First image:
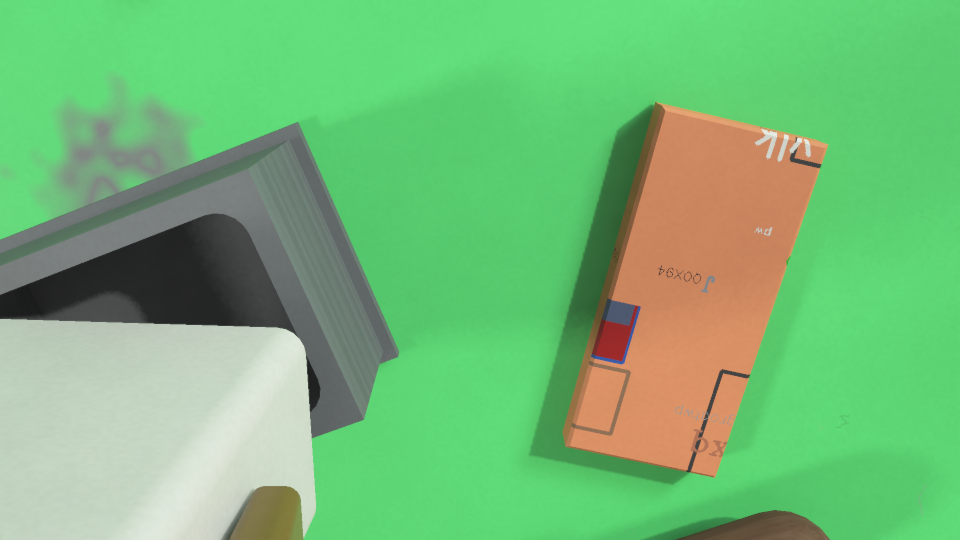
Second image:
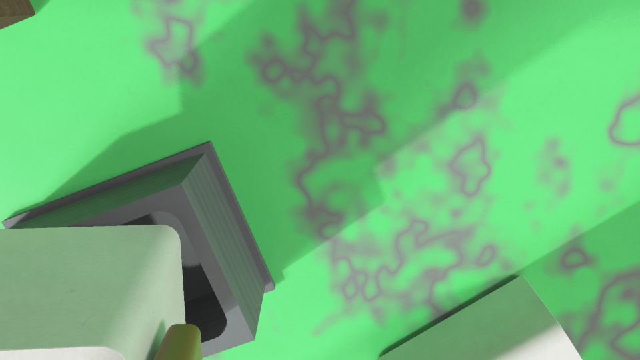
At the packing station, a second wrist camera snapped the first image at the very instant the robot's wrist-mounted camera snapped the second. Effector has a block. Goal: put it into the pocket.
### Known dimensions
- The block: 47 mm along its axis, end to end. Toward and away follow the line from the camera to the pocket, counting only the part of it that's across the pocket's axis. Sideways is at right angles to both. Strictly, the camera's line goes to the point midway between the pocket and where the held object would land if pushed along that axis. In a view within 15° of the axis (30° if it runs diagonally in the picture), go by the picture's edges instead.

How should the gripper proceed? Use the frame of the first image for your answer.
Tilt the block's tail end 2.4 degrees to the right and 4.6 degrees toward the viewer, pivoting on its leading end. Roll it 21.0 degrees anticlockwise, as seen from its tail end. Shift the block 7 mm to the left and 2 mm toward the viewer. Then guide it straight in.
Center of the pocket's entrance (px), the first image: [132, 365]
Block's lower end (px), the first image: [147, 425]
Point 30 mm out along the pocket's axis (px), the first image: [31, 470]
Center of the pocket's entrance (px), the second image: [105, 306]
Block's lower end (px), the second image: [71, 296]
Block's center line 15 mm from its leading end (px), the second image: [45, 332]
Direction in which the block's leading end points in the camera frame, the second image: [-0.09, -0.25, 0.96]
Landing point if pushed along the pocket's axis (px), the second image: [84, 281]
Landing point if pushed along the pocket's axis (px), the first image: [164, 403]
